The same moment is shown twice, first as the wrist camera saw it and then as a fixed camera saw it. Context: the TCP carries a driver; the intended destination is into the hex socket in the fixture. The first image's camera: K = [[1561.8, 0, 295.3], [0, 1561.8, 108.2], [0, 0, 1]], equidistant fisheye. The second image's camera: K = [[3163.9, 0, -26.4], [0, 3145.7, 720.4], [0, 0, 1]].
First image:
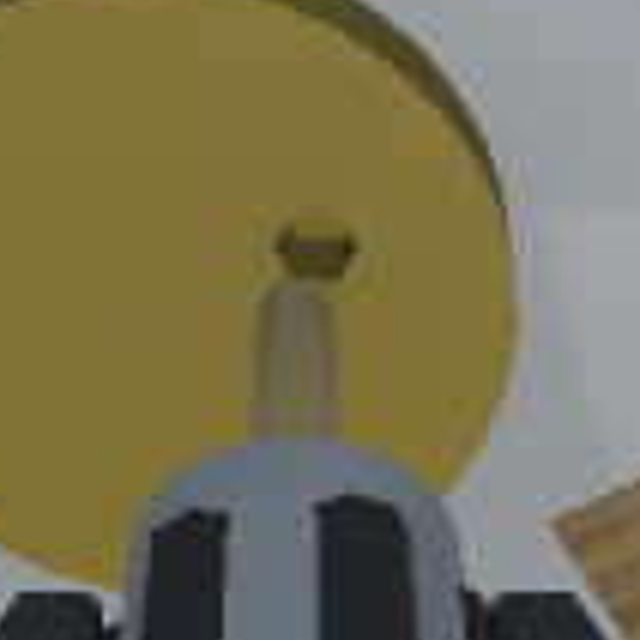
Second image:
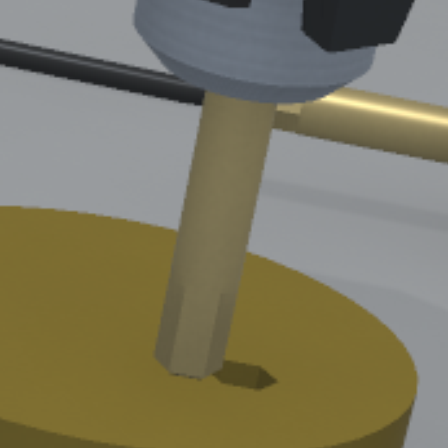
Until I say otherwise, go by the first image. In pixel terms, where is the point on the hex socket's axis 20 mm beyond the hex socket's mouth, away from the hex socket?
(302, 367)

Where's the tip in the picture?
(295, 305)

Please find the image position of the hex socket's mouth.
(315, 248)

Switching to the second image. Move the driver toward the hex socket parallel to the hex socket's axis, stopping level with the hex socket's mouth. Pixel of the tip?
(186, 369)

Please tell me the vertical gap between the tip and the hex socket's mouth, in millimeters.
0.4

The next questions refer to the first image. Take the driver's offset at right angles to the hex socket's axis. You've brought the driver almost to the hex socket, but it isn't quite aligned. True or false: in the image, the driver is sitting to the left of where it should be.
True

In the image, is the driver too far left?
Yes

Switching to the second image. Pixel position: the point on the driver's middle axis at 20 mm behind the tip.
(223, 186)

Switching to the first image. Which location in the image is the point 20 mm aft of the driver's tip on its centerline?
(295, 438)

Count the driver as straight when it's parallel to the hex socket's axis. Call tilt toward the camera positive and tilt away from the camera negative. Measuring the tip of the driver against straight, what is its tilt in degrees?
+2.2°

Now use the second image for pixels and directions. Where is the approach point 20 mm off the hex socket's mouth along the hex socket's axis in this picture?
(281, 191)

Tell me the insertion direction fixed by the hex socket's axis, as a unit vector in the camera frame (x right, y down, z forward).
[-0.16, 0.87, 0.47]

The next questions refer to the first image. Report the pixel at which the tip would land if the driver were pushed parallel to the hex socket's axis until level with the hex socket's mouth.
(296, 303)

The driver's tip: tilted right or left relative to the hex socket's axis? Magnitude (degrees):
3.6° left

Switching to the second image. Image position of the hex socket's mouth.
(241, 374)

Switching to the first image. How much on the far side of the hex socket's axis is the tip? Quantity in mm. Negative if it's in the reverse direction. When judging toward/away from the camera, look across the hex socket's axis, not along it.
5.7

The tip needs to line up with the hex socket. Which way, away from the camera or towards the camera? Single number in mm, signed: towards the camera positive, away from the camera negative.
5.7

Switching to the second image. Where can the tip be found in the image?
(187, 365)
